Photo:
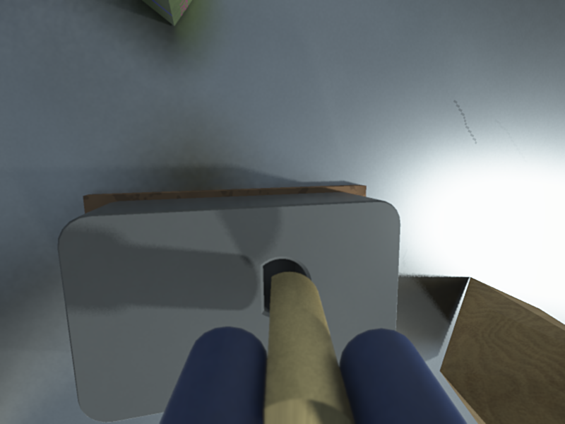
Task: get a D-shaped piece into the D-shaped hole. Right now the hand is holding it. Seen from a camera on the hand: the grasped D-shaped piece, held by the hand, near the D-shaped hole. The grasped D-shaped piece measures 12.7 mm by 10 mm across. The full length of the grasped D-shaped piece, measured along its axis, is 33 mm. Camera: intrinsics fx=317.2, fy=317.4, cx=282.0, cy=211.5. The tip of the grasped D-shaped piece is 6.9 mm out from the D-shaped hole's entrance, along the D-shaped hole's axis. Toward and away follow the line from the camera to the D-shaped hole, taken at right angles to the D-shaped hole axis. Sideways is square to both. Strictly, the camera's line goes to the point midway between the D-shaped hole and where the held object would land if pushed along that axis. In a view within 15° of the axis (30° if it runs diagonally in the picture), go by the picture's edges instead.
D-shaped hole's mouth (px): (281,287)
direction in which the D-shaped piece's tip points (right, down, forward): [-0.01, -0.20, 0.98]
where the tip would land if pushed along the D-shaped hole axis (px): (281,288)

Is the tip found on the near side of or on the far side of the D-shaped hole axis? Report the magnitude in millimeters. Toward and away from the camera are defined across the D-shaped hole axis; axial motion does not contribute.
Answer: 0 mm

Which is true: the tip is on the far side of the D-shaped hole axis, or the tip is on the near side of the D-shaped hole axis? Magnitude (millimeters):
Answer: 0 mm

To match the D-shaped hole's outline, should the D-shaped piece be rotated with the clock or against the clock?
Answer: against

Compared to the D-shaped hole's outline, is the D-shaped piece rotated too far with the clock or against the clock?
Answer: with

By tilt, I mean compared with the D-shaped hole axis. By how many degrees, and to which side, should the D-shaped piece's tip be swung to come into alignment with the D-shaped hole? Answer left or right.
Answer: 12.4 degrees, left
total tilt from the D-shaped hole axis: 13.1°
